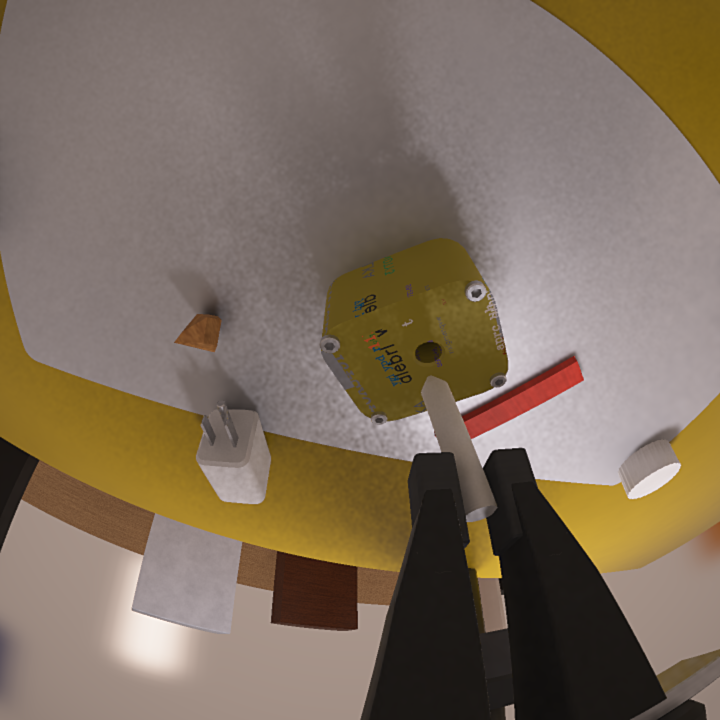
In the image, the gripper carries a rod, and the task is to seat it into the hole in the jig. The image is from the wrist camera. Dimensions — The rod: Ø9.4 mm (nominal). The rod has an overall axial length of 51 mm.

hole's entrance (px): [429, 354]
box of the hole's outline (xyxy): [415, 343, 442, 364]
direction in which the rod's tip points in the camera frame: [-0.14, -0.66, 0.74]
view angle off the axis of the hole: 42.1°
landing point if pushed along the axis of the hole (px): [427, 364]
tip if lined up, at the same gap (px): [432, 368]

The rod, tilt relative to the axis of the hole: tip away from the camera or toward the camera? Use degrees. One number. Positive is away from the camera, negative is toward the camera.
-2.3

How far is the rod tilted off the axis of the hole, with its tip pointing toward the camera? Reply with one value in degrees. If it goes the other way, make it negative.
2.3

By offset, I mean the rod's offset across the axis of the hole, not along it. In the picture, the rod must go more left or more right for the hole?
More right

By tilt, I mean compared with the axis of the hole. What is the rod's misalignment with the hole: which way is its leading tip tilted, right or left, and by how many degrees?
Left, 7.1 degrees

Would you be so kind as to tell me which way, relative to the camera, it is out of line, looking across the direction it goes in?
Away from the camera

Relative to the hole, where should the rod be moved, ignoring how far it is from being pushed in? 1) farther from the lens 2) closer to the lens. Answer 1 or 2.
2
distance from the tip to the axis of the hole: 4.5 mm
